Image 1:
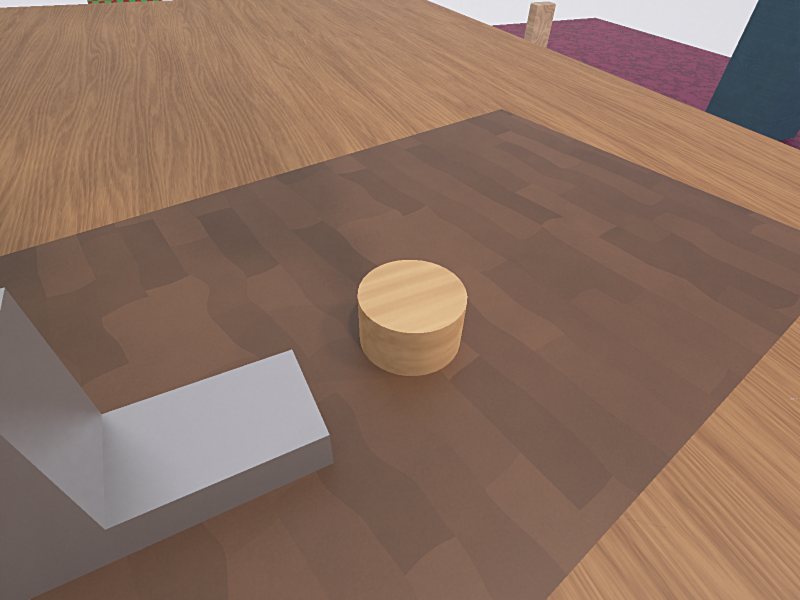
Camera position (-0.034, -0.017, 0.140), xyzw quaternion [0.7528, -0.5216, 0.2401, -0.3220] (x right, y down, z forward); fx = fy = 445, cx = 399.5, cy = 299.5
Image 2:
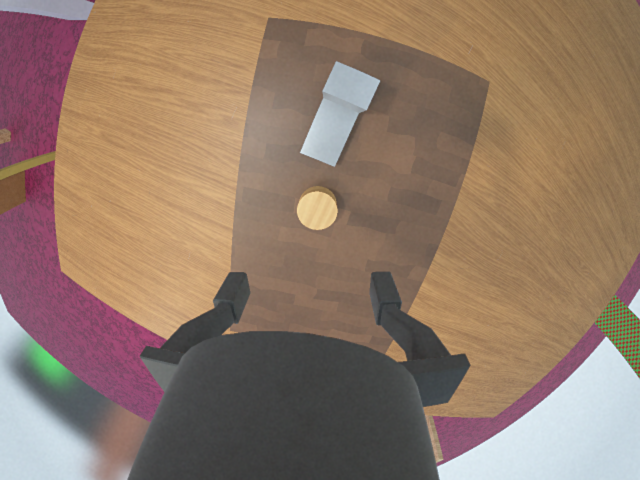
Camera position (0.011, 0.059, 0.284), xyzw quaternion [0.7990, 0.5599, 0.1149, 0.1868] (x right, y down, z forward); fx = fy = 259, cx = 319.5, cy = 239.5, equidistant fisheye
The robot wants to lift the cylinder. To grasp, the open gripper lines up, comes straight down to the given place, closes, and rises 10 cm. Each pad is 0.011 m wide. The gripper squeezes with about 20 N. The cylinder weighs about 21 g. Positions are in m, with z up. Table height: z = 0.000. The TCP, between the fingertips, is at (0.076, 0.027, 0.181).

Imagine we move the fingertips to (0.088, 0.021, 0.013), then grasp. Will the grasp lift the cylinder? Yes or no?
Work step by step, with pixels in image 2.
Open fingertips: (290, 205) and (345, 204)
Their height above the table: 0.013 m
Way in: clear.
The fingers overlap it by 0.012 m from their tips.
Width at the pads: 0.042 m
Once gripped, the pads press on it head-on.
Weight: about 21 g
Center of mass: (317, 207), 0.003 m horizontally from the middle of where it's gripped
The pads can hold that.
Answer: Yes

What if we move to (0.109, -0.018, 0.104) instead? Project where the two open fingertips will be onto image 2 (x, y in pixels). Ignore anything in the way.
(246, 275) and (315, 275)

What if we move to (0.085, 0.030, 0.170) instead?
(267, 284) and (378, 283)

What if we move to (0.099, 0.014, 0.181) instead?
(249, 320) and (358, 321)

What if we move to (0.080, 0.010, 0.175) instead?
(229, 290) and (339, 291)

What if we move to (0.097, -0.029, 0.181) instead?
(192, 329) and (284, 337)

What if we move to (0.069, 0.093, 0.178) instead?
(373, 227) and (486, 227)

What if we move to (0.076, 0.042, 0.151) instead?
(284, 247) and (387, 246)
